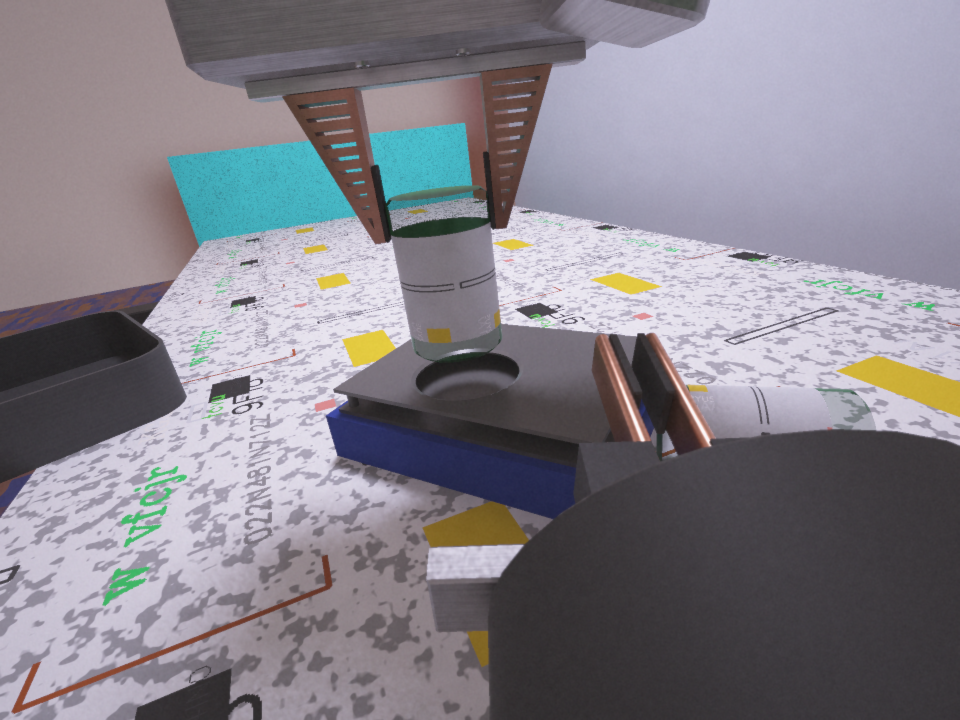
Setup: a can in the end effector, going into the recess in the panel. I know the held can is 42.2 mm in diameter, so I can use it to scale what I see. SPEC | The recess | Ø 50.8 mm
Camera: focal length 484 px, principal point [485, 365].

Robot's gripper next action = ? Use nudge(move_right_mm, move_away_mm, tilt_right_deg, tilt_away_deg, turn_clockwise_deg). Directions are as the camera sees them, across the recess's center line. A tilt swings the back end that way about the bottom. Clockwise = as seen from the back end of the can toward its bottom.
nudge(2.3, 0.7, 0, 0, 0)
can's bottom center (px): [458, 344]
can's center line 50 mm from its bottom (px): [442, 237]
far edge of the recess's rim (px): [463, 351]
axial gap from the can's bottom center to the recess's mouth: 15.1 mm
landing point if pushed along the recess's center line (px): [462, 373]
